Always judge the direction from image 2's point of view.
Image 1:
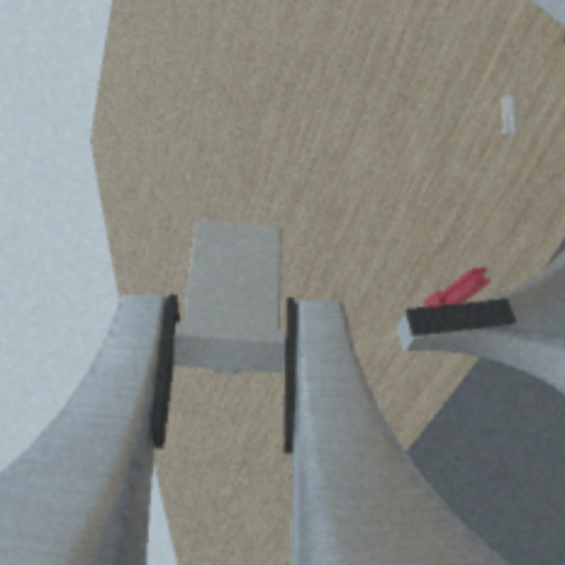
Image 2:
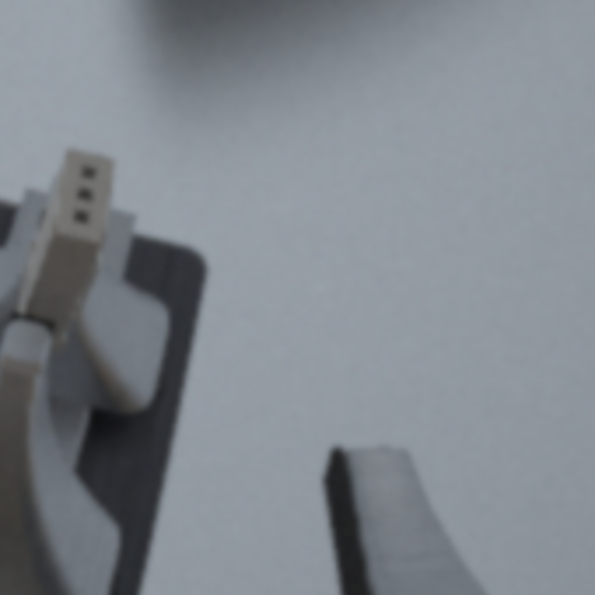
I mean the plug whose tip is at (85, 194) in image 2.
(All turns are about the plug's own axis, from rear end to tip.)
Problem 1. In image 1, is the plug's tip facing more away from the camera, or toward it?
away
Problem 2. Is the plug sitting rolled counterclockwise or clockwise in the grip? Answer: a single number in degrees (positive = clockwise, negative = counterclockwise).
-4.7
